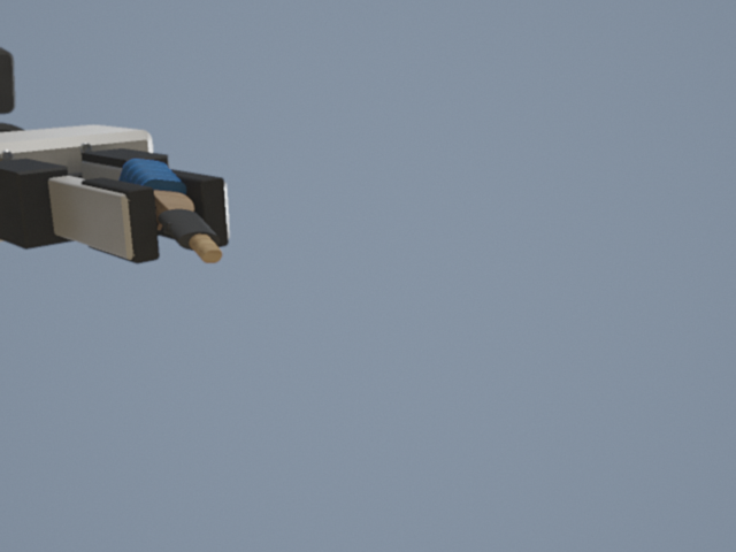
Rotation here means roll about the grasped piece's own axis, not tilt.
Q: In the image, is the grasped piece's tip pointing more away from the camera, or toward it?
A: Toward

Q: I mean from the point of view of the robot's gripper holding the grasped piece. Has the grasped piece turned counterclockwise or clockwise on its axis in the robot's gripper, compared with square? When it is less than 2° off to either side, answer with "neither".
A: Counterclockwise

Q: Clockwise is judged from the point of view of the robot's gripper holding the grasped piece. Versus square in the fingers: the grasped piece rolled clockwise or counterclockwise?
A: Counterclockwise

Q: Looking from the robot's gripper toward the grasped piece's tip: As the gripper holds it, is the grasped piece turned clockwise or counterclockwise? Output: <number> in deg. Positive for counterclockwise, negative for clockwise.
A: 12
